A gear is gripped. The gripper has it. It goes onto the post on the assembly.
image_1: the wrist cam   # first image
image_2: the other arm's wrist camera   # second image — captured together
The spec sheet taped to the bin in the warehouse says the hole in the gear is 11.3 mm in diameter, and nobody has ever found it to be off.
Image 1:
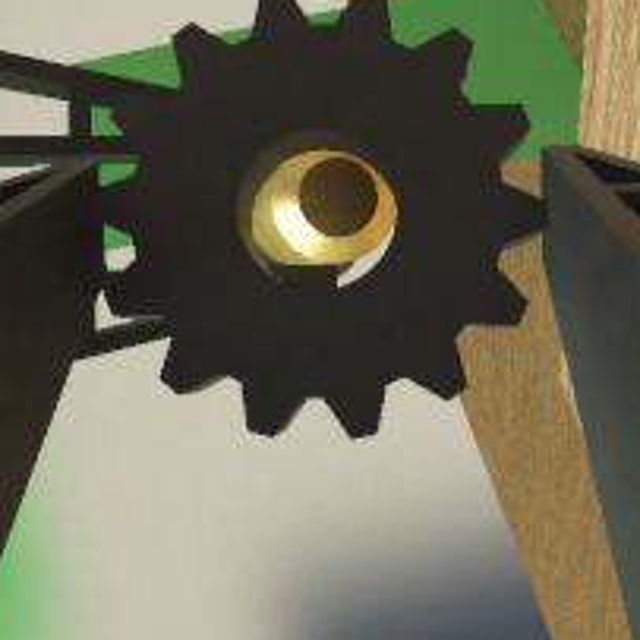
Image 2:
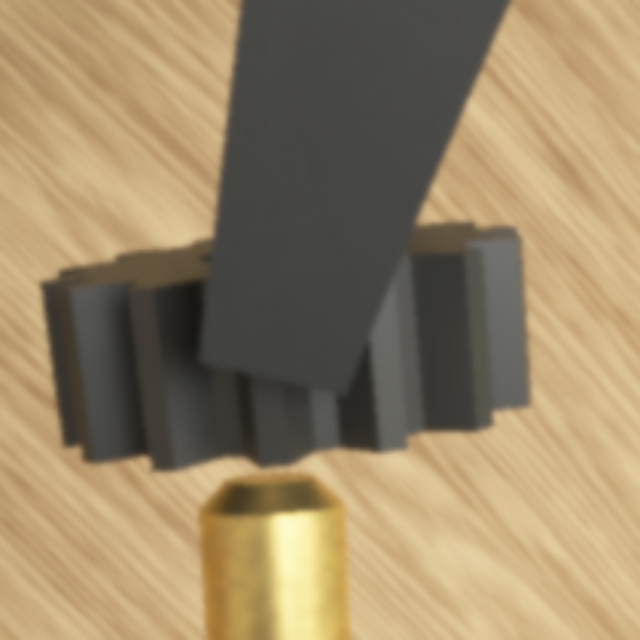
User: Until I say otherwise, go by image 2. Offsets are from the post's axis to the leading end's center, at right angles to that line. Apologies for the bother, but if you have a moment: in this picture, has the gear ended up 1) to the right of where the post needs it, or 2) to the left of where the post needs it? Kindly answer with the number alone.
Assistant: 1
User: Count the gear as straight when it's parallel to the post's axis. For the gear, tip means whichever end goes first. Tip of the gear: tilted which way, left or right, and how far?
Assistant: 3° to the right
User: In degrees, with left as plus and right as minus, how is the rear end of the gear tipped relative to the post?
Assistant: +3°
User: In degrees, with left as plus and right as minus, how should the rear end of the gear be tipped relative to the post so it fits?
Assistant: -3°
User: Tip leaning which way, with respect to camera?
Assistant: Away from the camera.
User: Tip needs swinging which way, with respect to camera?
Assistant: Toward the camera.
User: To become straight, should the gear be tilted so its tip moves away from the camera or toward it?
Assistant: It should be tilted so its tip moves toward the camera.
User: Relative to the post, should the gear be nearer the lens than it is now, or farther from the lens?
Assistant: Farther
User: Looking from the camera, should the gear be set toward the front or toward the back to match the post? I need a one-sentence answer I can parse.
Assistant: It should be set toward the back.
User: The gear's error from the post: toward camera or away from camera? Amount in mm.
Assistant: Toward camera, 2 mm.
